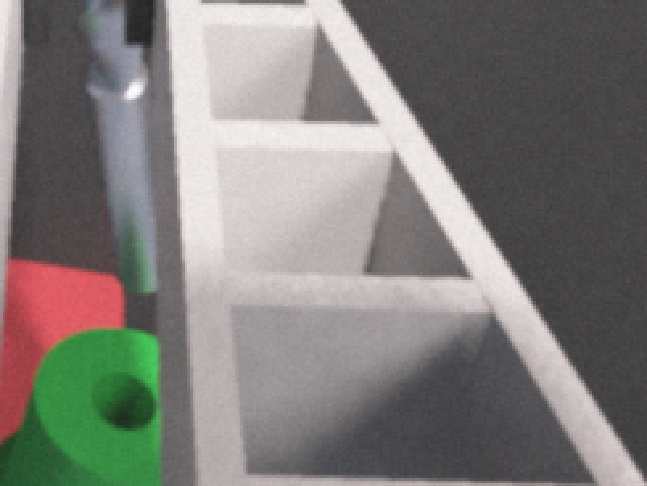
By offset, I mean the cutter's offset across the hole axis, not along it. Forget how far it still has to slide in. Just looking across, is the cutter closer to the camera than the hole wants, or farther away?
farther away
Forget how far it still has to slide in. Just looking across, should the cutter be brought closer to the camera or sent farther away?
closer
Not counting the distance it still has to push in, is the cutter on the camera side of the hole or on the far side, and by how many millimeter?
On the far side, 7.0 mm.
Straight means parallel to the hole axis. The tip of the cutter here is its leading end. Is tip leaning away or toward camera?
away
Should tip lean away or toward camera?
toward
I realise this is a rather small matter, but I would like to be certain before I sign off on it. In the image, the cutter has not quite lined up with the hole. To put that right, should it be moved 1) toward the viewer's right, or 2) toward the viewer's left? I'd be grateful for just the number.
1
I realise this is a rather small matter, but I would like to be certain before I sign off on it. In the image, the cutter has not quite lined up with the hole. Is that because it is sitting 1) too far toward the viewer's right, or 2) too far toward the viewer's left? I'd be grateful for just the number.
2
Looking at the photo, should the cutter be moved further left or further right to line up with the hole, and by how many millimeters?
Further right, 2.2 mm
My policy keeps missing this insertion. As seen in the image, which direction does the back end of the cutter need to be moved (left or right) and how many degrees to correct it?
Right, 15 degrees
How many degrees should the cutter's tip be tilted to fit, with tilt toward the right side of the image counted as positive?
-15°
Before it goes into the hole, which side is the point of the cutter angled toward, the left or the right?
It's angled toward the right.
